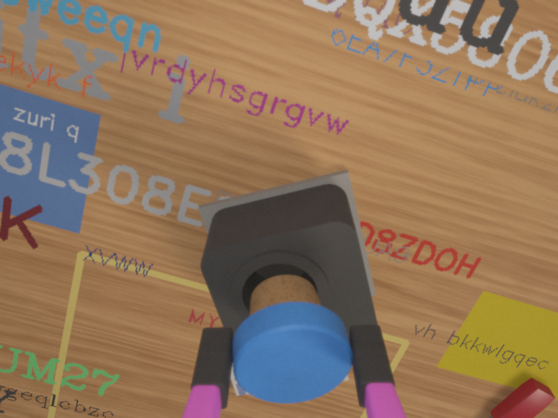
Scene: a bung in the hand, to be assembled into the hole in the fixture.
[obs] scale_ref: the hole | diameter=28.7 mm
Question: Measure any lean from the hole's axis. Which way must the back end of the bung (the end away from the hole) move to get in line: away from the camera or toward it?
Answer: Toward it
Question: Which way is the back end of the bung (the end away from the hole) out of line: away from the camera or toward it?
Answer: Away from the camera
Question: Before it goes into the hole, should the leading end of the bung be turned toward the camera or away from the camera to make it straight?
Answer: away
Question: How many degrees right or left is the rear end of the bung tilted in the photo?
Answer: 6° right.
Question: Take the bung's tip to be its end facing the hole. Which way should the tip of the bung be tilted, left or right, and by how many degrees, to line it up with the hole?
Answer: Right, 6 degrees
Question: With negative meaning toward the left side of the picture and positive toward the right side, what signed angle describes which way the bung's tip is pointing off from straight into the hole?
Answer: -6°
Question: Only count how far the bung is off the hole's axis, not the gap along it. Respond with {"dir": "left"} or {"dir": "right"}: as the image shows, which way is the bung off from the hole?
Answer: {"dir": "right"}
